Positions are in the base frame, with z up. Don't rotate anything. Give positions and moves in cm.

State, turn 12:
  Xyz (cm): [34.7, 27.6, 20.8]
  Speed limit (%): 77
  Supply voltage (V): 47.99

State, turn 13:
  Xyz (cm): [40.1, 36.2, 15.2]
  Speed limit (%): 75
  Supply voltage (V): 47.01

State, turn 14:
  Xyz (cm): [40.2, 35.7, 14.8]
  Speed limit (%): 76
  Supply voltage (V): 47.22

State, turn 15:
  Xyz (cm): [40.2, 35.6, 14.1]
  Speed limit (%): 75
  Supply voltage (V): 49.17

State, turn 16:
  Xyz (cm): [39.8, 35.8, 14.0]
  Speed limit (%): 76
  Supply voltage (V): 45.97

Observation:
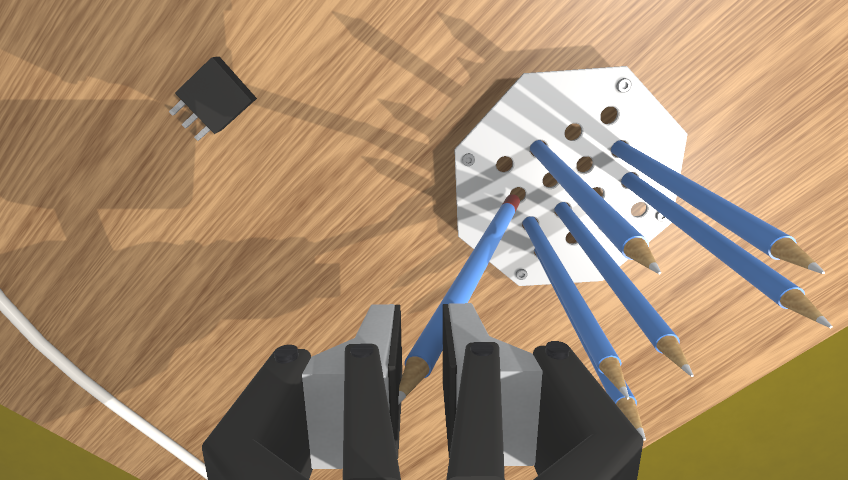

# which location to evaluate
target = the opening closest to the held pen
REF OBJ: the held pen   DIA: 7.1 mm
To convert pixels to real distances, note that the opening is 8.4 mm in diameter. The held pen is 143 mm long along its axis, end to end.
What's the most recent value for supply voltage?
45.97 V
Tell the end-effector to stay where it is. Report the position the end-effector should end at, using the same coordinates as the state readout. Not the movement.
[39.8, 35.8, 14.0]
